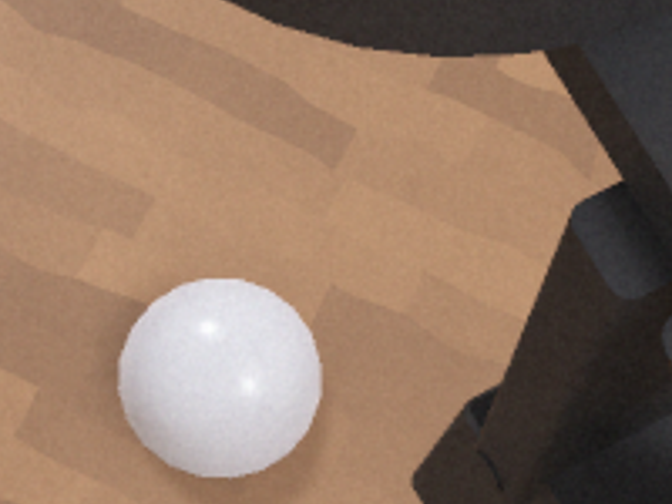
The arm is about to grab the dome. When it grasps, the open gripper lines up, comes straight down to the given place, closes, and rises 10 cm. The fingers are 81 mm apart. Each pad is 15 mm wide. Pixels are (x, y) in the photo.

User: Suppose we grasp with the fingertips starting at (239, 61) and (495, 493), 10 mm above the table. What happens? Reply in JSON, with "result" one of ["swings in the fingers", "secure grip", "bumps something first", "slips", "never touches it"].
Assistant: {"result": "never touches it"}
